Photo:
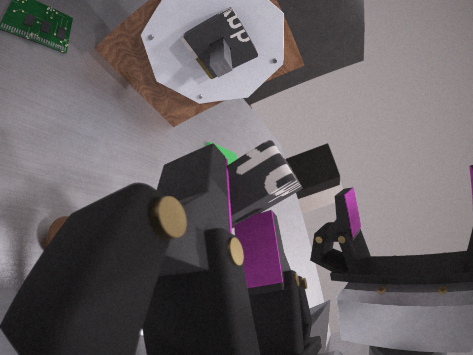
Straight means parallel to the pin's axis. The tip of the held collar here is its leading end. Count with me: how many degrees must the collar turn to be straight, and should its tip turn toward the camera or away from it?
19 degrees, away from the camera.
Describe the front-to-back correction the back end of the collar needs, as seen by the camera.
Leaning toward the camera
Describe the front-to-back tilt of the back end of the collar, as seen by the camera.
Leaning away from the camera
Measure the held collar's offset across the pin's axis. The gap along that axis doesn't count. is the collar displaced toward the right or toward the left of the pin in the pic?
toward the right
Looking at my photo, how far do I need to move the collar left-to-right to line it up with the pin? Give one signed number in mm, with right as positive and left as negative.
-1 mm
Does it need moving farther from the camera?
No.
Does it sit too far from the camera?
Yes.
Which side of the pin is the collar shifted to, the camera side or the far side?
The far side, 2 mm.
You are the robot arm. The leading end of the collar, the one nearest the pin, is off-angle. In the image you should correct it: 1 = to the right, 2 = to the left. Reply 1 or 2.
1
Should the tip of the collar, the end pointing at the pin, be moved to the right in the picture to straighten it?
Yes
